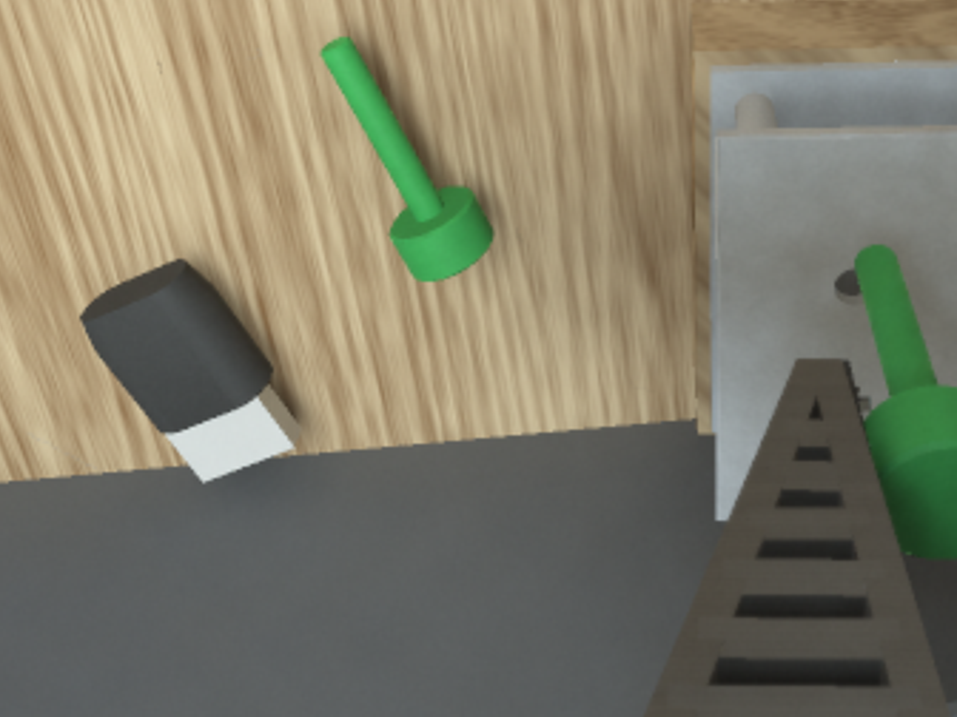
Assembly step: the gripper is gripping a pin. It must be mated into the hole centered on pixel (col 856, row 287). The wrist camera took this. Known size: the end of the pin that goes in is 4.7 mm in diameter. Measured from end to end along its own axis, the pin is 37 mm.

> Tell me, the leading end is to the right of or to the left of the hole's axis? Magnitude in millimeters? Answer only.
3 mm right
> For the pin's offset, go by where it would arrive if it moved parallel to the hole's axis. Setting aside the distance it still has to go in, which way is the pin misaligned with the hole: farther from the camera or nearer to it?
Nearer
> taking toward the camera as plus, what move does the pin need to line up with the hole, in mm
-9 mm
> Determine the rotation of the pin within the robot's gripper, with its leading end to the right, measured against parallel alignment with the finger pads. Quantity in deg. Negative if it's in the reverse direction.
0
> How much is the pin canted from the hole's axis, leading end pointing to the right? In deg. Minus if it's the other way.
0
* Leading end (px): (875, 260)
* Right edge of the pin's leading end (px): (896, 255)
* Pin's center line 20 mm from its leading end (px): (910, 378)
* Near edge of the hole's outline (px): (851, 269)
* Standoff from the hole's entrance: 9 mm
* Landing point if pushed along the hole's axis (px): (863, 219)
